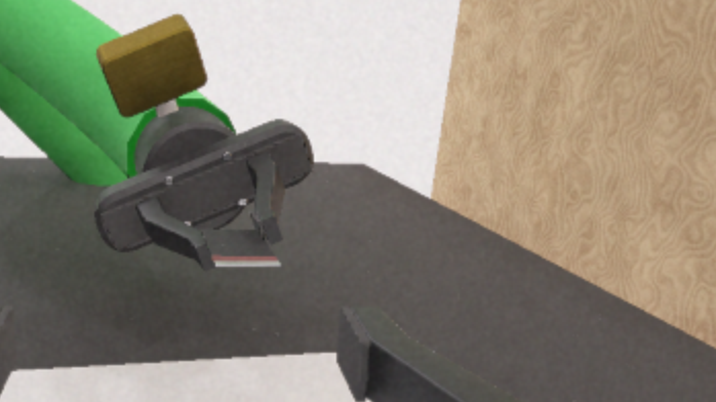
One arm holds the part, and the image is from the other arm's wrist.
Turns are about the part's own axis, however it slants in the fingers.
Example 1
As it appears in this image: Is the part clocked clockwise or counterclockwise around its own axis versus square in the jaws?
clockwise
